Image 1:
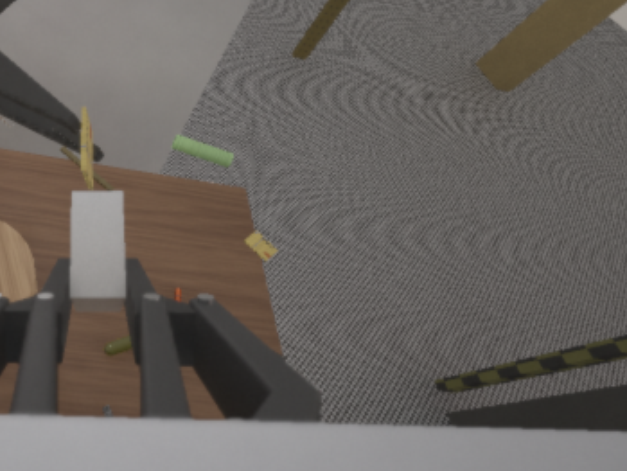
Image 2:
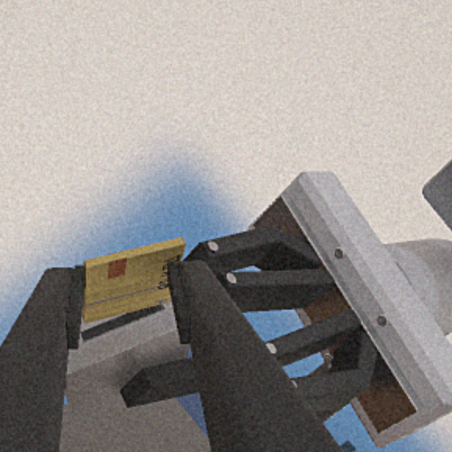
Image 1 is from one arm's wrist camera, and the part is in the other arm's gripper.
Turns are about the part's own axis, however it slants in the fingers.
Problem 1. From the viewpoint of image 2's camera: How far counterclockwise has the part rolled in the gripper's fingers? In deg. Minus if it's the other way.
15

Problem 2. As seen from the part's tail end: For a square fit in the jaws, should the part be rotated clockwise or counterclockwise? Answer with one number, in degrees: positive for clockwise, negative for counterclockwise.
15

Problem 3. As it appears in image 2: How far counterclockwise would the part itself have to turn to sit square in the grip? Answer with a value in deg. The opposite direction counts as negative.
-15

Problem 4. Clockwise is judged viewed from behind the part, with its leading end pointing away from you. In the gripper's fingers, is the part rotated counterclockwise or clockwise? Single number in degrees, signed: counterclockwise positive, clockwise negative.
15
